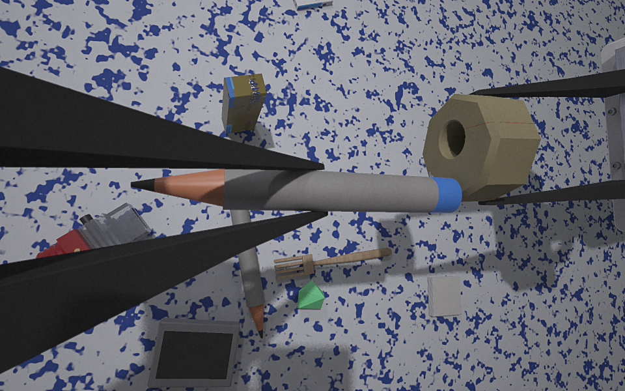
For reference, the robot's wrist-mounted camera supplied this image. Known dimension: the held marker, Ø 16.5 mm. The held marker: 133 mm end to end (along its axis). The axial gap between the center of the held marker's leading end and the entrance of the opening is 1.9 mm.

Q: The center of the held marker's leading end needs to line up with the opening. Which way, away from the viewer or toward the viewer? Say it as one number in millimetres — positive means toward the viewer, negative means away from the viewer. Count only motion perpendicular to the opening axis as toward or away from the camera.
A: -3.2

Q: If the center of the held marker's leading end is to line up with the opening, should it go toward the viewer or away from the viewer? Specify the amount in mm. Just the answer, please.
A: 3.2 mm away

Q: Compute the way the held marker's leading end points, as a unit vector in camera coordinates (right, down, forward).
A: [0.95, 0.03, 0.30]

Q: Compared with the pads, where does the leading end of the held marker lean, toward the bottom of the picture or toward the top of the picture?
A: down

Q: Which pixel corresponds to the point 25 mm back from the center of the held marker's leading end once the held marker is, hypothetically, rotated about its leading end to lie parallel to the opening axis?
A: (403,197)

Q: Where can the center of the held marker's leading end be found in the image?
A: (450,195)

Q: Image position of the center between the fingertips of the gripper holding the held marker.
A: (321,190)

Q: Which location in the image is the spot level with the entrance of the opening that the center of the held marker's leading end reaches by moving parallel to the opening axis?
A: (453,195)

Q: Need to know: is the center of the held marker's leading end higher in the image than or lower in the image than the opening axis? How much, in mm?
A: 26.4 mm lower

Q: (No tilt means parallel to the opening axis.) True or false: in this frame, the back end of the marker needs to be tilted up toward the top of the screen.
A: False

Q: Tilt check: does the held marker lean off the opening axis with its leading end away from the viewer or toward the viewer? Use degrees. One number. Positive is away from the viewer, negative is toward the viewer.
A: 3

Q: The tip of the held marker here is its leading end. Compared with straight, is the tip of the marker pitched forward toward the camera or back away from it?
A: The tip is pitched back away from the camera.

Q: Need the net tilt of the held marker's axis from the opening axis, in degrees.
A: 4
